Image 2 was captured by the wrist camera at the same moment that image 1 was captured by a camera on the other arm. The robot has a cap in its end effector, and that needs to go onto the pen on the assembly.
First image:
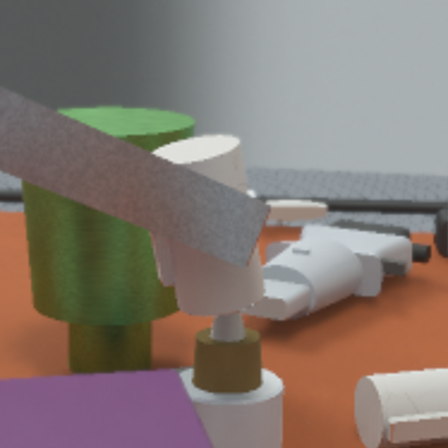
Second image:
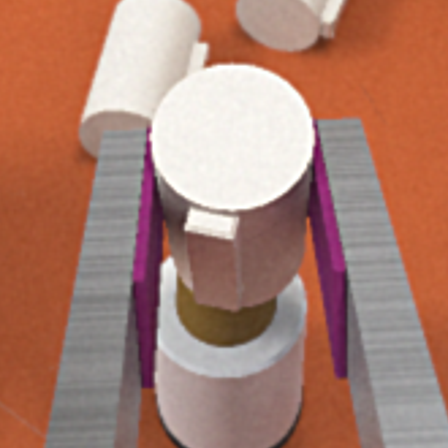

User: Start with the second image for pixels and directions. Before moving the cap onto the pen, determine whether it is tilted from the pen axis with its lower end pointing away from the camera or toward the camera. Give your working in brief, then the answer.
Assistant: If it were straight, the cap would be seen about 33° from end-on
It's seen about 22° from end-on
Its top leans 33 - 22 = 11° toward the camera, so its lower end points away from the camera
Answer: away

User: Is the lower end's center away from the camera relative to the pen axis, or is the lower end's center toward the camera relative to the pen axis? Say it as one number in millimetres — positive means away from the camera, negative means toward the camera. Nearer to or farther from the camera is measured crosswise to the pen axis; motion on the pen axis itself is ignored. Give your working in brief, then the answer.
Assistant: The second image: lower end at (237, 242), pen at (223, 236)
The first image: lower end at (222, 299), pen at (228, 304)
Let g be the gap along the axis, d the offset away from the second image's camera, and s the offset to the right in the second image
s ≈ 1.7 mm
In the second image it looks -0.8 mm out along the axis: 0.56 g + 0.83 d - 0.01 s = -0.8
In the first image it looks 0.9 mm out along the axis: 0.96 g + 0.13 d - 0.26 s = 0.9
Solving: g = 1.7 mm, d = -2.1 mm
Answer: -2.1

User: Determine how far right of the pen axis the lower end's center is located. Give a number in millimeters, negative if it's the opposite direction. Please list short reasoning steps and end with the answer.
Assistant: Lower end at (237, 242), pen at (223, 236)
Gap along the axis ≈ 1.8 mm
Pushed straight on, it lands at (237, 250)
Its miss has a component of 13.5 px right
Scale that way ≈ 7.98 px/mm
Offset = 13.5 / 7.98 = 1.7 mm
Answer: 1.7
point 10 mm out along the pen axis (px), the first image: (228, 253)
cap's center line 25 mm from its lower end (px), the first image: (197, 171)
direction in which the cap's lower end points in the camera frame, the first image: [0.18, 0.91, 0.38]
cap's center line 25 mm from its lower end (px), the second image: (233, 152)
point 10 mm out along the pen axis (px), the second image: (222, 189)
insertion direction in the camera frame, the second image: [0.02, 0.70, 0.72]
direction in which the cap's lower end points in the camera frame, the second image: [0.02, 0.54, 0.84]
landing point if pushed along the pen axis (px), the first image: (222, 308)

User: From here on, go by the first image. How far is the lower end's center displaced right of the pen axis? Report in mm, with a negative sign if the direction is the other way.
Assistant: -1.2

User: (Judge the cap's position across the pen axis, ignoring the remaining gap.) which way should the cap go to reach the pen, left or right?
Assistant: right
